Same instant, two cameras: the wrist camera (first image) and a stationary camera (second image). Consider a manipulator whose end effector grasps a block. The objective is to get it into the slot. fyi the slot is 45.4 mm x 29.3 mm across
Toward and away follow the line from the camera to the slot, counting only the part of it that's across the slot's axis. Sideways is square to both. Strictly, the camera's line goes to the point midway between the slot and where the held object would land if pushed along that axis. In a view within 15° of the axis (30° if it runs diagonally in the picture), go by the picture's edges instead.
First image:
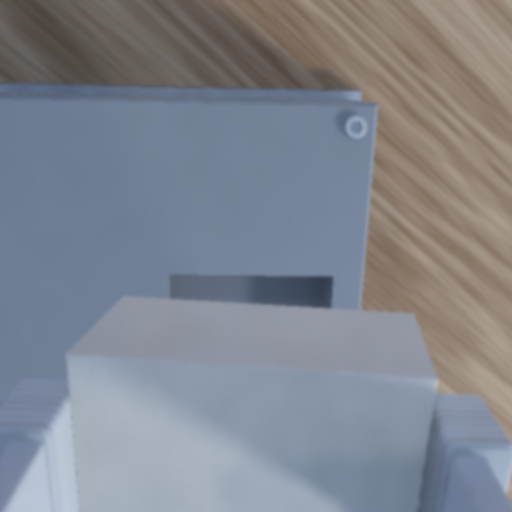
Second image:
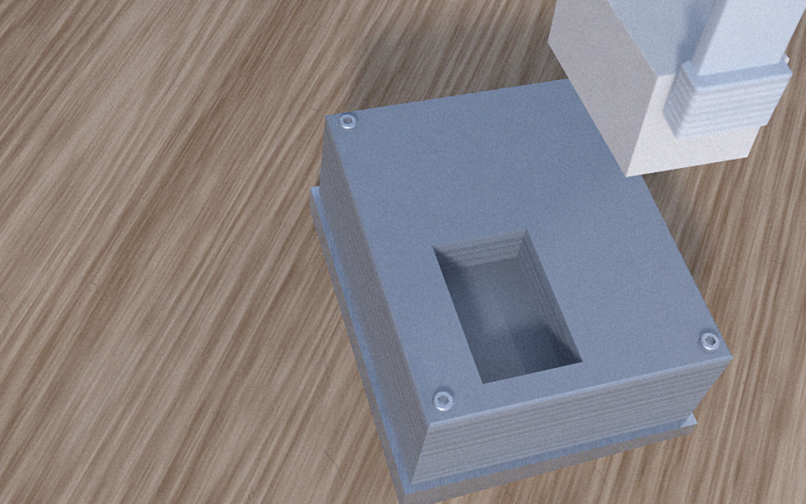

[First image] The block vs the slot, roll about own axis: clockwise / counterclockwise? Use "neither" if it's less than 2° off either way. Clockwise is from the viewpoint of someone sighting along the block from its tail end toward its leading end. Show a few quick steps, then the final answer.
Across its leading end, its midline runs from (128, 380) to (402, 399)
Matched to the slot, that would run from (128, 382) to (402, 397)
So it's rolled about 1° clockwise
Final answer: neither

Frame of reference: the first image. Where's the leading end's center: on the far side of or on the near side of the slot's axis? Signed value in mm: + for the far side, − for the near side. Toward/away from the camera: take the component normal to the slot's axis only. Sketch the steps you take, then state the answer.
The first image: leading end at (263, 390), slot at (248, 327)
The second image: leading end at (643, 97), slot at (505, 302)
Let g be the gap along the axis, d the offset away from the first image's camera, and s the offset to the right in the first image
s ≈ 1.9 mm
In the first image it looks 10.2 mm out along the axis: 0.31 g + 0.95 d - 0.01 s = 10.2
In the second image it looks 53.1 mm out along the axis: 0.55 g - 0.56 d - 0.62 s = 53.1
Solving: g = 82.3 mm, d = -16.1 mm
Final answer: -16.1

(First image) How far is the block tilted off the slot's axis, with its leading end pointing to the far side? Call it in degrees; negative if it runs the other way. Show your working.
Leading end at (263, 390)
20 mm back along its center line: (250, 446)
If it were straight, that would be at (269, 447)
The difference has a component of 2.0 px to the near side
At about 6.51 px/mm, that's 2.0 / 6.51 = 0.3 mm
Its tail end leans asin(0.3 / 20) = 1° that way, so its leading end points to the far side
Final answer: 1

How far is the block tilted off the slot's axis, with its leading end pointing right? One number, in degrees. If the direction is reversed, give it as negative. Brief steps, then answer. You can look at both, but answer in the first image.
Leading end at (263, 390)
20 mm back along its center line: (250, 446)
If it were straight, that would be at (269, 447)
The difference has a component of 19.0 px left
At about 7.33 px/mm, that's 19.0 / 7.33 = 2.6 mm
Its tail end leans asin(2.6 / 20) = 7° that way, so its leading end points right
Final answer: 7

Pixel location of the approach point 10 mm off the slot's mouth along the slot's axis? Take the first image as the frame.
(249, 339)

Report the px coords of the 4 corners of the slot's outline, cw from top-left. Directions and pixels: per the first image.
(164, 274), (333, 276), (326, 377), (168, 376)

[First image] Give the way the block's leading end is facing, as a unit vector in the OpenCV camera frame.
[0.10, -0.42, 0.90]

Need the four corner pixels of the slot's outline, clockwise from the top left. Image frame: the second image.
(432, 245), (526, 228), (582, 361), (482, 384)

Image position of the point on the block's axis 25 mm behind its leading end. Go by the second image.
(672, 5)

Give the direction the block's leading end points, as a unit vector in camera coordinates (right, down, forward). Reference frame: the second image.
[-0.08, 0.65, 0.76]

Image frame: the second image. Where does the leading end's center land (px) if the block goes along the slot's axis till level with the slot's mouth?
(558, 292)

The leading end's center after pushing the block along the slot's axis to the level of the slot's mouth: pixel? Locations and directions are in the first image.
(250, 270)
